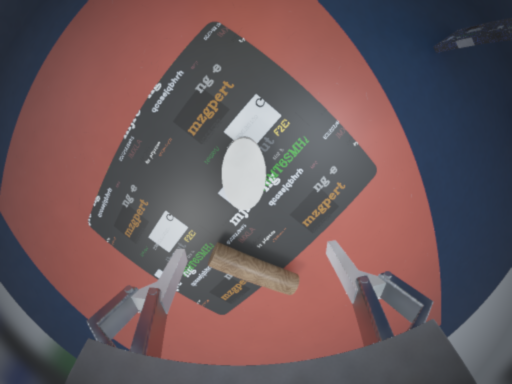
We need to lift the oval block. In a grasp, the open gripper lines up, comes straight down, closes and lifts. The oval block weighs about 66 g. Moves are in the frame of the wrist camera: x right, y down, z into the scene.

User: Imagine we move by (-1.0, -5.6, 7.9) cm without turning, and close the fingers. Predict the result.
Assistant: It's held firmly, and lifts cleanly.

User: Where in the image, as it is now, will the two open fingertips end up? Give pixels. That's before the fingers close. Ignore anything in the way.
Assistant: (200, 177) and (292, 172)

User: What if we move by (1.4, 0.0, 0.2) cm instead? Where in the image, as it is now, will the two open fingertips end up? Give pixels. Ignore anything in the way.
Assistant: (206, 255) and (344, 245)

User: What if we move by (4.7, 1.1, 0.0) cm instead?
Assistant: (257, 273) and (382, 256)

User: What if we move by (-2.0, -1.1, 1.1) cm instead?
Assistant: (164, 235) and (294, 230)

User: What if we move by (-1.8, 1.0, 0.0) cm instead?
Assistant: (163, 267) and (299, 264)

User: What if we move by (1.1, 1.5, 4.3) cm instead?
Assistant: (215, 258) and (321, 251)

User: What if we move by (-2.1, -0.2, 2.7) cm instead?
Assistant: (172, 242) and (289, 237)

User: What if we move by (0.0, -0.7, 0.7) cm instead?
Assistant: (188, 242) and (323, 235)

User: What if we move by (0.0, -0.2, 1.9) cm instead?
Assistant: (194, 246) and (318, 239)
